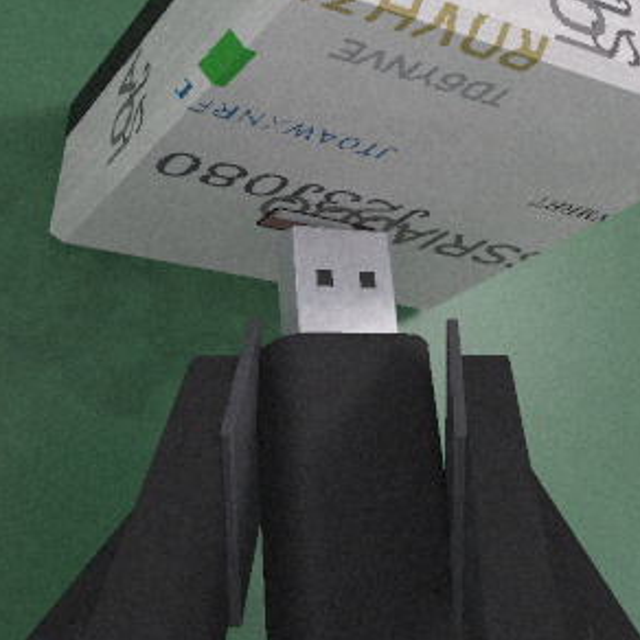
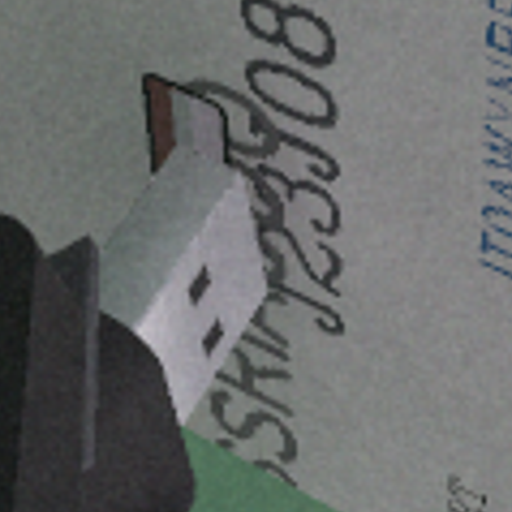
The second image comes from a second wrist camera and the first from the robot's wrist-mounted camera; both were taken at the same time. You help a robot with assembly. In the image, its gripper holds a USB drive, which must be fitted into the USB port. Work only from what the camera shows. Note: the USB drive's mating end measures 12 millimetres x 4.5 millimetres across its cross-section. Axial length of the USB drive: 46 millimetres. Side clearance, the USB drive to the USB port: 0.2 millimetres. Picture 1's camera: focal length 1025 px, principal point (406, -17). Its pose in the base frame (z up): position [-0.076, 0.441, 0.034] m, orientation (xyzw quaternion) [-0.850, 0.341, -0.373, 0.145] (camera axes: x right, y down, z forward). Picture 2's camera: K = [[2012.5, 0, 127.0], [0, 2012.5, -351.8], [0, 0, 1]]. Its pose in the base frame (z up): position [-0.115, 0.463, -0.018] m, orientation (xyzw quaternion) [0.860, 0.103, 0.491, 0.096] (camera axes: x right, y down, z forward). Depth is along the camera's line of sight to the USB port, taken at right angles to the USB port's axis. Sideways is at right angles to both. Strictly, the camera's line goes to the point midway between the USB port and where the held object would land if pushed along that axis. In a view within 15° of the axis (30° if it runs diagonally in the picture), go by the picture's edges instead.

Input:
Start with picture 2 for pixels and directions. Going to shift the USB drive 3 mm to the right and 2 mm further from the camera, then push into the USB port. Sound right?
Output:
No. That move goes the wrong way. Swing the USB drive's back end 3 degrees to the left and 6 degrees nearer to the camera, pivoting on its leading end. Shift the USB drive 3 mm to the left and 2 mm further from the camera. Then slide it straight in.
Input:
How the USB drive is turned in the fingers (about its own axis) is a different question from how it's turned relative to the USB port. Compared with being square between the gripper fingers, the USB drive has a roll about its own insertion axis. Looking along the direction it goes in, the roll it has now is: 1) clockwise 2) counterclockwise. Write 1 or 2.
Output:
1
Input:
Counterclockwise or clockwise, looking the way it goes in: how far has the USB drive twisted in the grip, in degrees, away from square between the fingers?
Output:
clockwise, 32 degrees
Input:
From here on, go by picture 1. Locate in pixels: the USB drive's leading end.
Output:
(331, 234)
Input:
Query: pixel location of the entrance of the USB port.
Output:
(317, 226)
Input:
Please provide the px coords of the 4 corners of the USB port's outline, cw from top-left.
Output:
(258, 223), (278, 208), (374, 229), (353, 243)
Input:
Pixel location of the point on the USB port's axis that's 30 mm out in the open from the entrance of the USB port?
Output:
(308, 514)
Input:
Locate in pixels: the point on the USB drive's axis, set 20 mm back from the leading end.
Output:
(348, 424)
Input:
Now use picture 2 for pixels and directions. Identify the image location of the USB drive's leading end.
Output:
(225, 217)
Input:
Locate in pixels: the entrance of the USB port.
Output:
(190, 165)
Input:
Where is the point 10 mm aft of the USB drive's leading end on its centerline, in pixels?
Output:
(130, 357)
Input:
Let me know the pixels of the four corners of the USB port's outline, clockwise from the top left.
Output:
(147, 76), (220, 108), (231, 250), (163, 217)
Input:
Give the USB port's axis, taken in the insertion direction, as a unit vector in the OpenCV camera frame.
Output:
[0.56, -0.51, 0.65]
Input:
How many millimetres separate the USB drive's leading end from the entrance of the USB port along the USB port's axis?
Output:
2 mm
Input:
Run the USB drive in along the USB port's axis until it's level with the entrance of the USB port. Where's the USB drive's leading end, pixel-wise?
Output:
(246, 189)
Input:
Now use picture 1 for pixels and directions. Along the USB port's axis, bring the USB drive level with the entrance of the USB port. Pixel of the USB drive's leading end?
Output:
(332, 214)
